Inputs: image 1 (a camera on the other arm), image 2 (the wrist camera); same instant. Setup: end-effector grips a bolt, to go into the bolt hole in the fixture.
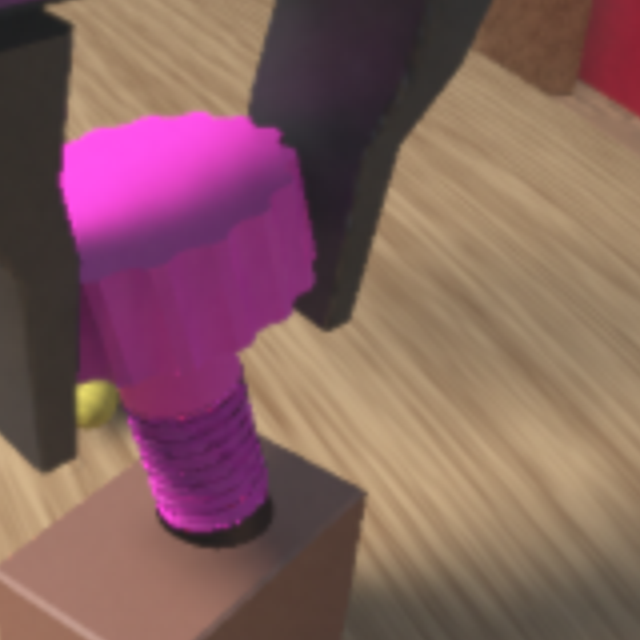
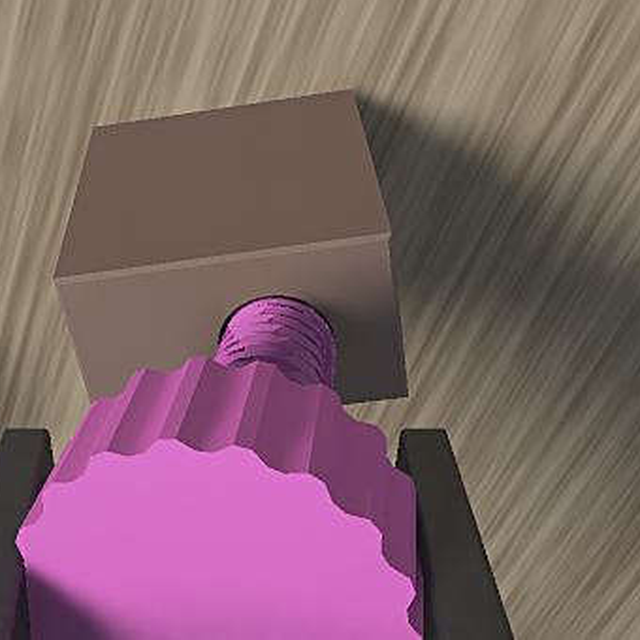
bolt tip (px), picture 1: (213, 492)
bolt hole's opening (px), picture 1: (214, 507)
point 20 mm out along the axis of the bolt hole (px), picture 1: (220, 390)
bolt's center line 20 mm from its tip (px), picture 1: (180, 378)
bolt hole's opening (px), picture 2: (275, 342)
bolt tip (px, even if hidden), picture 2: (279, 346)
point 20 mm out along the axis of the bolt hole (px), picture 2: (283, 450)
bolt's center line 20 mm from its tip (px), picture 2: (256, 435)
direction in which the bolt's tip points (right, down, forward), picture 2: [0.19, -0.32, 0.93]
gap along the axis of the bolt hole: 2 mm
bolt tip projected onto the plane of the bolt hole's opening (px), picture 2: (279, 337)
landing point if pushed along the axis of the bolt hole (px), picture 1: (213, 502)
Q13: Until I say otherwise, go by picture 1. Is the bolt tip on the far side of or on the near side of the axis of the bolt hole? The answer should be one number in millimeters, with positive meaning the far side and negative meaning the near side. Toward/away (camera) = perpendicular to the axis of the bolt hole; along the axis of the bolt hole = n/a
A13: +1
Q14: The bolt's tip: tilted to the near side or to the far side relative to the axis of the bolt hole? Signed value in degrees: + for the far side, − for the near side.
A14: +1.4
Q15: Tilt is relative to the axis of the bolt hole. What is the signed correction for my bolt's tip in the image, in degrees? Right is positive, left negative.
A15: -13.7°
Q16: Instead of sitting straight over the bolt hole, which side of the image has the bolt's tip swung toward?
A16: Right
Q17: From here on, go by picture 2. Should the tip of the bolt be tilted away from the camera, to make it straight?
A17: No
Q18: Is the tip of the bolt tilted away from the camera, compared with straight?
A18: Yes
